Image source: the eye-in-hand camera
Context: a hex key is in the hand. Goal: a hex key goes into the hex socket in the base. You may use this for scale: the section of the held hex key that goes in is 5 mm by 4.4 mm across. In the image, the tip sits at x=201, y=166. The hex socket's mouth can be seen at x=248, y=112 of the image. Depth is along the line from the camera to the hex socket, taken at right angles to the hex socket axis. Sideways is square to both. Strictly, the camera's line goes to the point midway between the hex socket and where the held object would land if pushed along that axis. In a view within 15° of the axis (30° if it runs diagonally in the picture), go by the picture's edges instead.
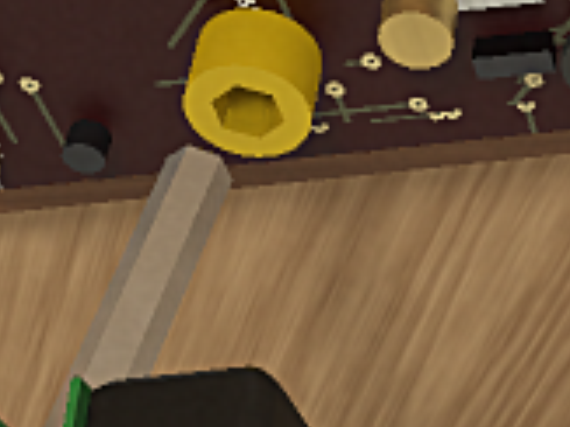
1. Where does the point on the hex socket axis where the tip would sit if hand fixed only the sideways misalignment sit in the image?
x=232, y=183
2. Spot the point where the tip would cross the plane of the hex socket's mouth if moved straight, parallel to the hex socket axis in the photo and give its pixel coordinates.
x=218, y=94
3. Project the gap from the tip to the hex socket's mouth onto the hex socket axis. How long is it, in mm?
8 mm
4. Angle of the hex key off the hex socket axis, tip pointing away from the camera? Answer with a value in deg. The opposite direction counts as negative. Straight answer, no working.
-4
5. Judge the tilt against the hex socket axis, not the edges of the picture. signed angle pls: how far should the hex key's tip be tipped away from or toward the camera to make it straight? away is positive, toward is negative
+4°
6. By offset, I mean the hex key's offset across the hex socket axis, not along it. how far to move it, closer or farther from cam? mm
farther, 1 mm
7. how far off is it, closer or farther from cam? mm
closer, 1 mm
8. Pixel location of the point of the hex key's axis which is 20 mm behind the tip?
x=114, y=363
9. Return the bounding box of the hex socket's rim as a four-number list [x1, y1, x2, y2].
[212, 86, 283, 137]
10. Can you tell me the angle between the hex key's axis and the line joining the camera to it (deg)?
50°
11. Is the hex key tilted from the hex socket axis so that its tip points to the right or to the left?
Right
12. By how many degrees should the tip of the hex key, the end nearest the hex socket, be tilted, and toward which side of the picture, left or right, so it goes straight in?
8° to the left
